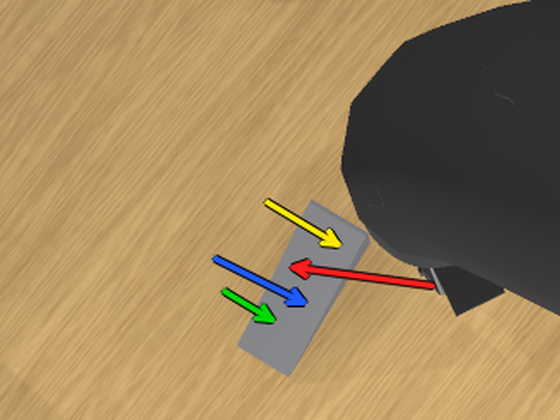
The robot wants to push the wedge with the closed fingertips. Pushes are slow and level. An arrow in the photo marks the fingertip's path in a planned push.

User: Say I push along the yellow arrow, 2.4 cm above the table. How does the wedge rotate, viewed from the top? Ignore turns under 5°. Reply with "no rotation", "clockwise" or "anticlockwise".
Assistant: clockwise
